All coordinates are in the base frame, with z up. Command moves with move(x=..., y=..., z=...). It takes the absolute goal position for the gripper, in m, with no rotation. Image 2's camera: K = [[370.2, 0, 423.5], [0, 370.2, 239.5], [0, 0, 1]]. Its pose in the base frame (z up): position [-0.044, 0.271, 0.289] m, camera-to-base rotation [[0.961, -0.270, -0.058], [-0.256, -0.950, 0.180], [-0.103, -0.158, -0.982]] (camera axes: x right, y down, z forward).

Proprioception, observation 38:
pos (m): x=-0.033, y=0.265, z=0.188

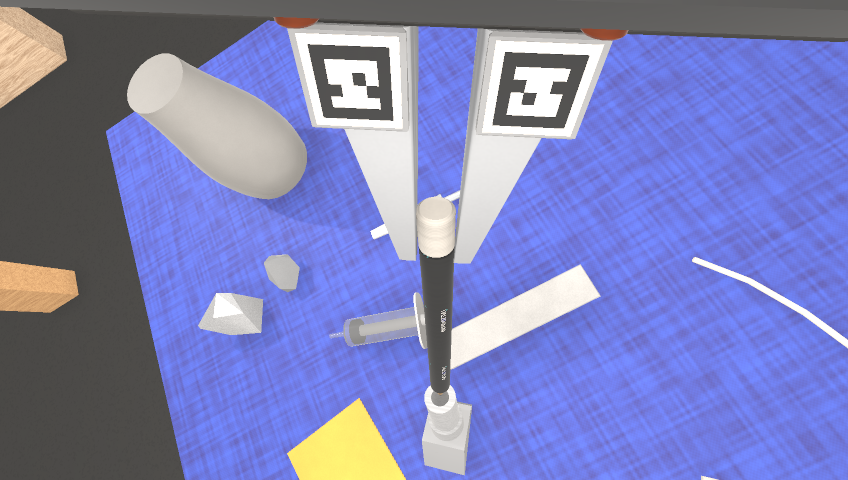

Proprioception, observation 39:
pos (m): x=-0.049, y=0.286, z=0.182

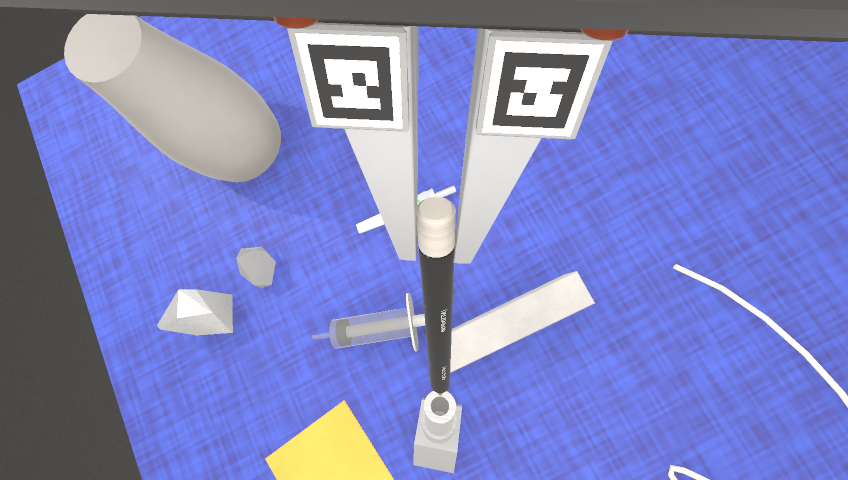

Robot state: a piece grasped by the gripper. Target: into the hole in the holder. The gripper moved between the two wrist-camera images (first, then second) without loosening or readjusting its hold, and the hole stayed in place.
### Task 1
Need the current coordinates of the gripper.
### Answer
x=-0.049, y=0.286, z=0.182
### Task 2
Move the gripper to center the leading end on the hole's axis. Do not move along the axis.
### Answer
move(x=-0.049, y=0.286, z=0.182)
